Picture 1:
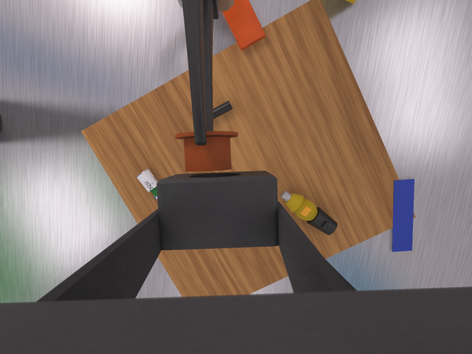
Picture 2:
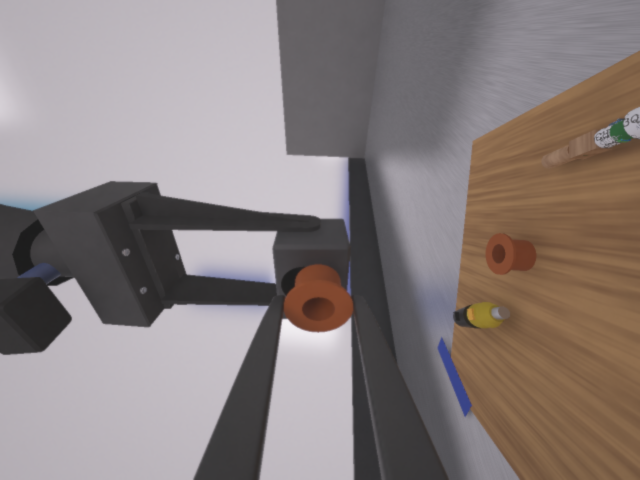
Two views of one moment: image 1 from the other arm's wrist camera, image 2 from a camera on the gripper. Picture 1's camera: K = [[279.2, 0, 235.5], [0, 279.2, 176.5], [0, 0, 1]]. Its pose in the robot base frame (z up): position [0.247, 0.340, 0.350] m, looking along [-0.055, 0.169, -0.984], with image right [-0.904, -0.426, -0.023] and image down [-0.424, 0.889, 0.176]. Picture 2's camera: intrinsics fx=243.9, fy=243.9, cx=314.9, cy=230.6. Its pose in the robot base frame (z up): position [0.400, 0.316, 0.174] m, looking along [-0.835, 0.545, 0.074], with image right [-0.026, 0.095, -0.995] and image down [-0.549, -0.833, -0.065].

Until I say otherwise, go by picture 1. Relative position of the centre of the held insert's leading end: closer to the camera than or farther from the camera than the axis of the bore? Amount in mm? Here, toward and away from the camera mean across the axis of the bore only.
Farther, 9.1 mm
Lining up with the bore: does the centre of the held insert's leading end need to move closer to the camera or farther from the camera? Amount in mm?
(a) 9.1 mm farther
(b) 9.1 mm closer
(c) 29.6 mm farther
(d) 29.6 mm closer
b
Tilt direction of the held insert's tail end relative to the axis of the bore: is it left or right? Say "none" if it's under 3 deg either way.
none
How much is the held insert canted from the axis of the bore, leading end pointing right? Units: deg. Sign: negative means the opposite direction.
0
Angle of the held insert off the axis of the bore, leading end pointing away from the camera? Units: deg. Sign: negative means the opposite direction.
0
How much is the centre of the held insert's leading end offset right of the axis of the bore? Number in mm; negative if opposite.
-3.9
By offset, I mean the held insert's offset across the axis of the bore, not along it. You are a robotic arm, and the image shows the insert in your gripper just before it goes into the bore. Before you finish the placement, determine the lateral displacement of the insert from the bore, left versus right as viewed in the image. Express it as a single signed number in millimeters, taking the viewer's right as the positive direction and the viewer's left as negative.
-3.9 mm
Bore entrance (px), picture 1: (215, 175)
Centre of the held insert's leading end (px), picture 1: (208, 170)
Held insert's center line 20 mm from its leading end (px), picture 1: (207, 137)
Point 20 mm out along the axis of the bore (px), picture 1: (213, 140)
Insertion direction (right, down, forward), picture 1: [0.04, 1.00, 0.08]
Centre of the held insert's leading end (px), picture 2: (317, 282)
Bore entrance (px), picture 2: (304, 285)
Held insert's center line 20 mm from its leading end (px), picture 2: (318, 306)
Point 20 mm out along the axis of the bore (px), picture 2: (303, 309)
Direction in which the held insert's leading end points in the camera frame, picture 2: [-0.01, -0.48, 0.87]
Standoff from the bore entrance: 2.7 mm
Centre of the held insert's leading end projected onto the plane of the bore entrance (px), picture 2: (317, 279)
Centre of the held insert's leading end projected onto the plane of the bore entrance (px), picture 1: (208, 174)
